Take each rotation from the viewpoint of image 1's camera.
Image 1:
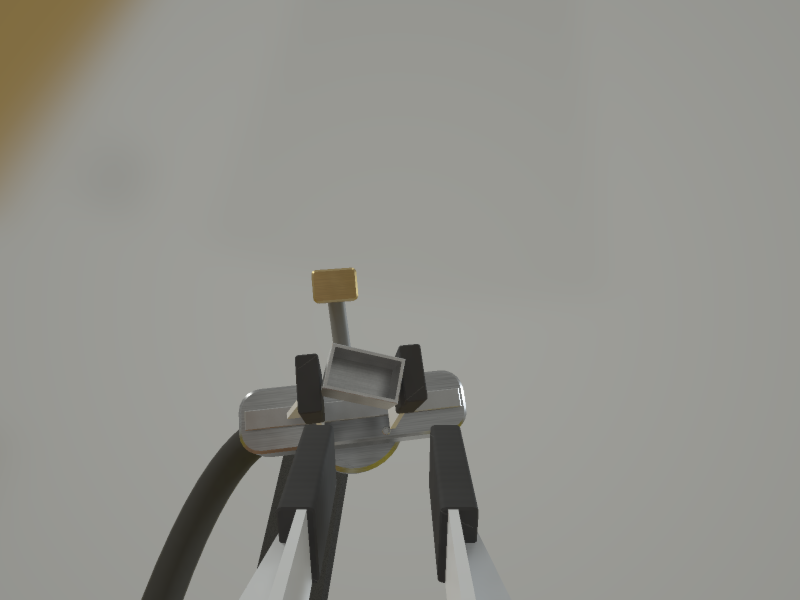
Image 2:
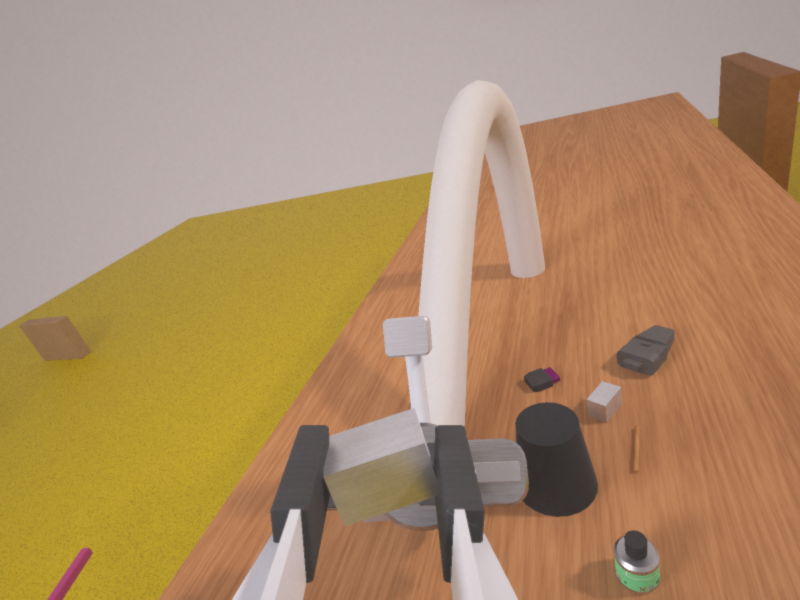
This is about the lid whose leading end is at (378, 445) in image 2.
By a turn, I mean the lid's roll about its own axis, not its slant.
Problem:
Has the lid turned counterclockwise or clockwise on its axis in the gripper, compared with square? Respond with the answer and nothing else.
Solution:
Clockwise
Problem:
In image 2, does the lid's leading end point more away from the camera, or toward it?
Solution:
Away
